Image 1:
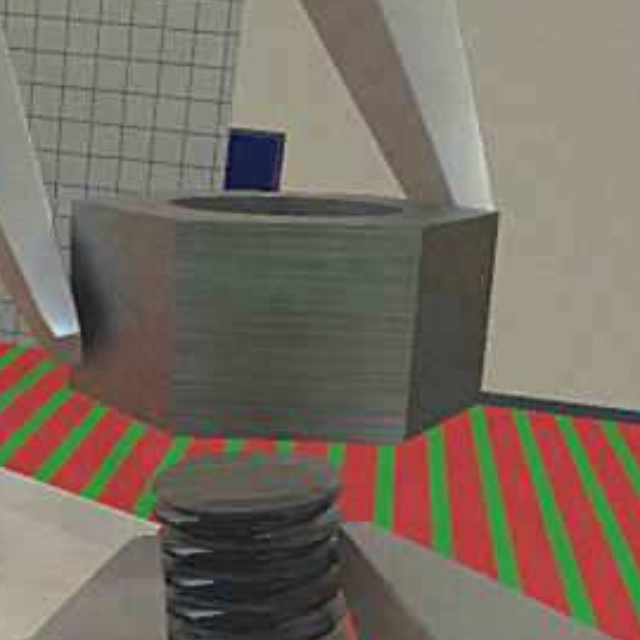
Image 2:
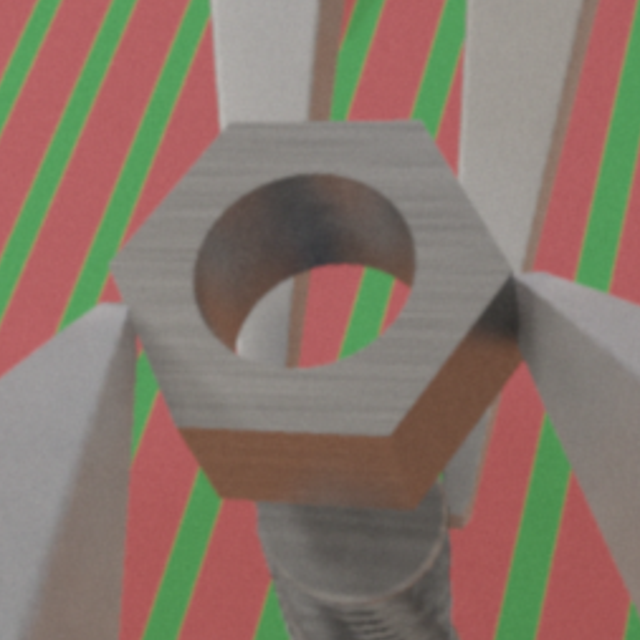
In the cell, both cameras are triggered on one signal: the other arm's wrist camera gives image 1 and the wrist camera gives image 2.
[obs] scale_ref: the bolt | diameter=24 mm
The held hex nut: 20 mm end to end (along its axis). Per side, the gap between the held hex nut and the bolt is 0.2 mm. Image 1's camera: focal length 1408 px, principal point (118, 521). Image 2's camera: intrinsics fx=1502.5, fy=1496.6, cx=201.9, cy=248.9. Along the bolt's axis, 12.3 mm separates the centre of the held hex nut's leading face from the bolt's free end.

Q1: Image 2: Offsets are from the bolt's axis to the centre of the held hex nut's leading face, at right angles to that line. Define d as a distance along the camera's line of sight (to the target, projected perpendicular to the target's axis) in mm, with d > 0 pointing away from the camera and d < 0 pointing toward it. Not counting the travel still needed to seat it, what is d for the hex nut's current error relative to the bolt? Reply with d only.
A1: 15
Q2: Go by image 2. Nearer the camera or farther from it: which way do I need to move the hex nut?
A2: Nearer the camera.
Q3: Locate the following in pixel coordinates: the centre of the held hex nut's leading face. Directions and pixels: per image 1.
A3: (272, 398)
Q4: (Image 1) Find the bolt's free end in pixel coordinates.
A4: (245, 473)
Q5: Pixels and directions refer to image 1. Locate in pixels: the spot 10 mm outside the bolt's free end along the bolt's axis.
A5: (242, 392)
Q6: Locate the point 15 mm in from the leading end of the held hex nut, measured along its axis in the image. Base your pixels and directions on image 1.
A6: (281, 258)
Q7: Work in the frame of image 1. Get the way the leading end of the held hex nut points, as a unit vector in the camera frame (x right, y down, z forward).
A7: [-0.03, 0.95, 0.30]
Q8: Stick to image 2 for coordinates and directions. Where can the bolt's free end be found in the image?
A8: (351, 508)
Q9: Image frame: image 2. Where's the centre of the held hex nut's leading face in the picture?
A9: (334, 353)
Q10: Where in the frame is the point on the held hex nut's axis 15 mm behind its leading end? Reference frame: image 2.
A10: (311, 291)
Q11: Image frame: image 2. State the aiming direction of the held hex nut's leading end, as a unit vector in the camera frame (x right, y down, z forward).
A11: [0.24, 0.51, 0.83]
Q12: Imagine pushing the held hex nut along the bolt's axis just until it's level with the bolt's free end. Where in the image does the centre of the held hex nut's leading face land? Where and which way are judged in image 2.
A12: (341, 397)
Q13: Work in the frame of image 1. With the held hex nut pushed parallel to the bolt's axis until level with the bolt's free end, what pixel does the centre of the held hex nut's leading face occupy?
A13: (277, 507)
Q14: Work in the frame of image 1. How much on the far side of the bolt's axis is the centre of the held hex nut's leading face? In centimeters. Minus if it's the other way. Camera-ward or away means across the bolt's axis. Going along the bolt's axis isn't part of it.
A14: -1.4
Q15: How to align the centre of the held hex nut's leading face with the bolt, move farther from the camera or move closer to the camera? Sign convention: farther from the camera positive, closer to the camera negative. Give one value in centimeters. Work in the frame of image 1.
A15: +1.4
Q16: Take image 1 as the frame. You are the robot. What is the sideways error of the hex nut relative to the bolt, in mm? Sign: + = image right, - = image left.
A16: +3 mm
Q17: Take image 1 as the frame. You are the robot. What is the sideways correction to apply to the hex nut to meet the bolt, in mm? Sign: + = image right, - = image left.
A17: -3 mm
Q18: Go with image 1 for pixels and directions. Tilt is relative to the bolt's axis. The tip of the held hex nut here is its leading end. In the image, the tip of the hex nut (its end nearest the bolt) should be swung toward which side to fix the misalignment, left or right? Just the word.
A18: right
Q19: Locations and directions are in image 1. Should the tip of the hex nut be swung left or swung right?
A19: It should be swung right.
